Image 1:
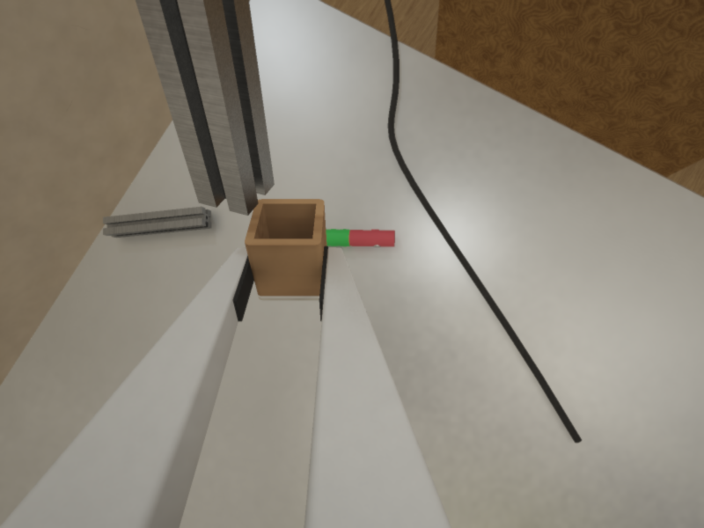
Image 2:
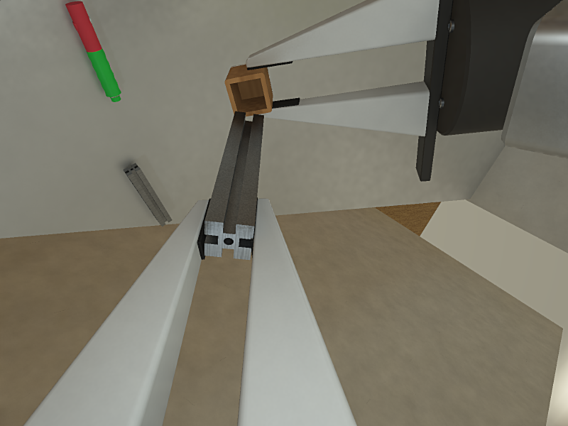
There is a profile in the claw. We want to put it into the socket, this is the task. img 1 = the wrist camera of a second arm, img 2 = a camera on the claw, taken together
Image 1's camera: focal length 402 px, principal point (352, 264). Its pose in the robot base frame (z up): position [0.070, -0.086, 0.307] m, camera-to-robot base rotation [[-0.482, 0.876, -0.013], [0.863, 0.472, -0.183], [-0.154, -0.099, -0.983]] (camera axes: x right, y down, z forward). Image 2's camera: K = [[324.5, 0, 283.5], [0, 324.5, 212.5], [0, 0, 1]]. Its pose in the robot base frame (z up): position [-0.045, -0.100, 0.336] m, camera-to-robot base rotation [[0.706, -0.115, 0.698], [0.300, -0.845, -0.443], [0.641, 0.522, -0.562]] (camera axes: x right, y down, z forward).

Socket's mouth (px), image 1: (286, 220)
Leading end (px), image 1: (237, 193)
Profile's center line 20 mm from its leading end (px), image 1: (222, 125)
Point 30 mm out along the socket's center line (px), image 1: (271, 119)
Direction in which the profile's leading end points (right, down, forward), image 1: [-0.02, 0.69, 0.72]
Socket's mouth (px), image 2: (248, 96)
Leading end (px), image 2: (248, 126)
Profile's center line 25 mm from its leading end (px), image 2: (244, 148)
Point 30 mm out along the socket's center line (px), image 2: (243, 121)
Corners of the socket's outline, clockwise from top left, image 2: (229, 83), (260, 78), (267, 108), (238, 113)
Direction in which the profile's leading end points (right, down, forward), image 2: [-0.01, -0.62, 0.78]
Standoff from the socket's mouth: 7.2 mm
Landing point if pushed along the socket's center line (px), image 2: (249, 121)
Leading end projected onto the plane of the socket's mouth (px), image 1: (242, 214)
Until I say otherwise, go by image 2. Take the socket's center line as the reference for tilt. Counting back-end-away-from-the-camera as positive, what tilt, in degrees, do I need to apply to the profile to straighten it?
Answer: 1.8 degrees
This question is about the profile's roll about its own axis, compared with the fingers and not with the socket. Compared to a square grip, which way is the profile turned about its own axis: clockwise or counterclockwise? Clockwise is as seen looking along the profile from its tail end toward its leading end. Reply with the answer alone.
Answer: Clockwise
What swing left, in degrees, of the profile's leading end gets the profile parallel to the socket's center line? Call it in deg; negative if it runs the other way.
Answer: -0.5
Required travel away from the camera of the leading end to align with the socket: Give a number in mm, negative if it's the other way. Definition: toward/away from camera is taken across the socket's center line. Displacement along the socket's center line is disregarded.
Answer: -13.1
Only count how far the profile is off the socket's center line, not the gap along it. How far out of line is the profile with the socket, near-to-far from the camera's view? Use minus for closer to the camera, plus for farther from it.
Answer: +13.1 mm
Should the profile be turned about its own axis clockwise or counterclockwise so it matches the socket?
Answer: Counterclockwise
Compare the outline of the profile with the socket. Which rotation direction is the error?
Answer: Clockwise
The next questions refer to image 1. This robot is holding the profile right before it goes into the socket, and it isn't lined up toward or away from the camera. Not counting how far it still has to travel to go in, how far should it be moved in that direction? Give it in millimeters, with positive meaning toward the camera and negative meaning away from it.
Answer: +6.4 mm
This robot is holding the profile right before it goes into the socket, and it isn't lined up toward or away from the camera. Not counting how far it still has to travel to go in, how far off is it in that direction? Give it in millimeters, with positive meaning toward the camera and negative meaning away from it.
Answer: -6.4 mm
